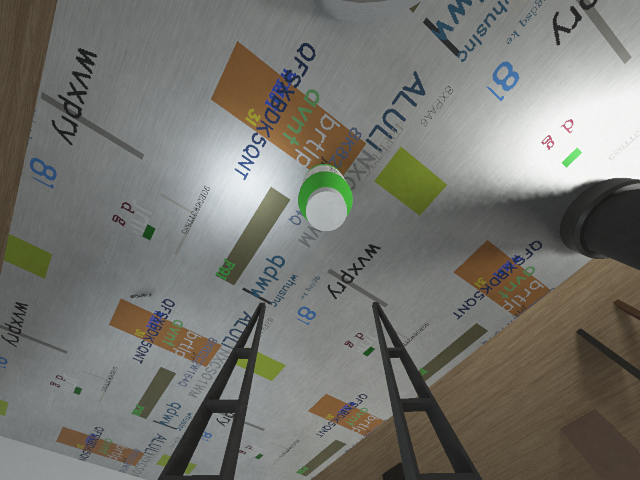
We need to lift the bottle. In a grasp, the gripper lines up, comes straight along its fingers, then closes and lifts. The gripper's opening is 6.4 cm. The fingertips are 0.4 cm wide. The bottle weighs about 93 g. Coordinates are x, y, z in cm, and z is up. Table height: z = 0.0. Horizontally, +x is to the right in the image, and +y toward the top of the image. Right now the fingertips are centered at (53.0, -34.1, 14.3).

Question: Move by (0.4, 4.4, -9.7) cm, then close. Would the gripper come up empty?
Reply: No

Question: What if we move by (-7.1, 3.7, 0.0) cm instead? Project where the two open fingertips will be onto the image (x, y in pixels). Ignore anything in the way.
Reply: (127, 248) and (247, 248)

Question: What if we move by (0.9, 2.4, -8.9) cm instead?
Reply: (292, 220) and (363, 220)

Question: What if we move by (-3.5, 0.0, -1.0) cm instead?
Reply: (213, 295) and (314, 294)

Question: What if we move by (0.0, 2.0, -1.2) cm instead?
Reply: (266, 265) and (371, 265)

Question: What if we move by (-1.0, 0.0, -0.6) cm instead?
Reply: (252, 298) and (355, 298)

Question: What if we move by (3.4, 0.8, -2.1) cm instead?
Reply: (322, 275) and (418, 274)

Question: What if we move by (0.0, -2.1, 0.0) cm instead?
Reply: (268, 331) and (369, 331)

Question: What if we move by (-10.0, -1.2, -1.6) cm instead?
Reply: (124, 304) and (219, 303)
